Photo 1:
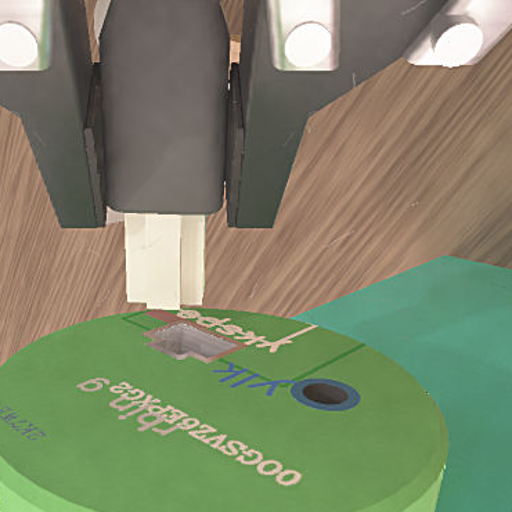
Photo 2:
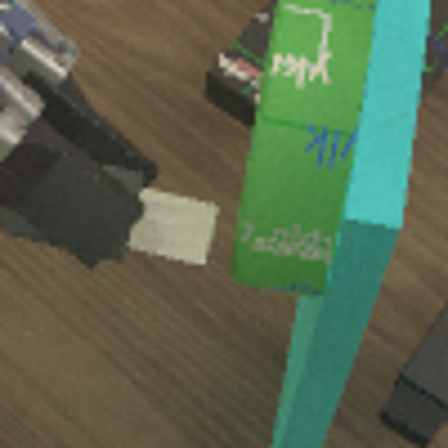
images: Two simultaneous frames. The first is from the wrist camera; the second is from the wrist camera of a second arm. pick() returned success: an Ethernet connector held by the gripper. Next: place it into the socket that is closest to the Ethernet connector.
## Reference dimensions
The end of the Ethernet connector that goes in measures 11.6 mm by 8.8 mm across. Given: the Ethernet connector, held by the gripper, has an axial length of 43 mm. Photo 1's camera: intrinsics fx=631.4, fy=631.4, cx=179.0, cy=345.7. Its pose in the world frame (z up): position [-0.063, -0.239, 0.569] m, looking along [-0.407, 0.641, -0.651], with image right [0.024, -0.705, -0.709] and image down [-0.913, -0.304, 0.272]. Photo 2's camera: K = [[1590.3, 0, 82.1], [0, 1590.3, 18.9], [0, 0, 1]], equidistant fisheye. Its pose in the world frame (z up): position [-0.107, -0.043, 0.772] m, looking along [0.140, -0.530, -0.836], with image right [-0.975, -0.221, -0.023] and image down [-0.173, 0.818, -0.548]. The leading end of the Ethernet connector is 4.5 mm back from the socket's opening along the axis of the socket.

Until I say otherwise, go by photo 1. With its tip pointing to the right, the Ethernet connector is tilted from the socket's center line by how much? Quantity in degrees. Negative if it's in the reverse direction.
+1
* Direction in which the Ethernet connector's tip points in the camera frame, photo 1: [-0.01, 0.89, 0.46]
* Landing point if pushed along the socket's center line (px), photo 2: [235, 241]
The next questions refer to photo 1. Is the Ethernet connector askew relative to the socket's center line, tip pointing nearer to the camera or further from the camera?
Further
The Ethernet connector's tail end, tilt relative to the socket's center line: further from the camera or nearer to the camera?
Nearer
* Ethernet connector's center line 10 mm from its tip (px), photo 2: [160, 224]
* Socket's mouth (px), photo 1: [193, 339]
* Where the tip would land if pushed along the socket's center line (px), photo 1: [166, 322]
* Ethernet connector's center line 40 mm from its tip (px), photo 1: [166, 10]
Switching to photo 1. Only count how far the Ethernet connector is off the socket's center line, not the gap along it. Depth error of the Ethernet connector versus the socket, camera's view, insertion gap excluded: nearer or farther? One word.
farther
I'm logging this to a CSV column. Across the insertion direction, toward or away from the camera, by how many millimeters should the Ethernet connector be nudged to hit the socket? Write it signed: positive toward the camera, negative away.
6.7
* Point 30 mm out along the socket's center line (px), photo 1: [201, 132]
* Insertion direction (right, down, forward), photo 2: [0.97, 0.17, -0.14]
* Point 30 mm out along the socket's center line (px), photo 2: [88, 171]
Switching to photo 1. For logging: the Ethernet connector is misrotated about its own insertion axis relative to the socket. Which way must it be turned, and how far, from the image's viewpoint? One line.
clockwise 40 degrees
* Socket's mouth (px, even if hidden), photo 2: [243, 200]
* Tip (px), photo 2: [212, 237]
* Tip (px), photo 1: [166, 296]
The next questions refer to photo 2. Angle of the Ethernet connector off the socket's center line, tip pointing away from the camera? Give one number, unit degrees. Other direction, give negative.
+2
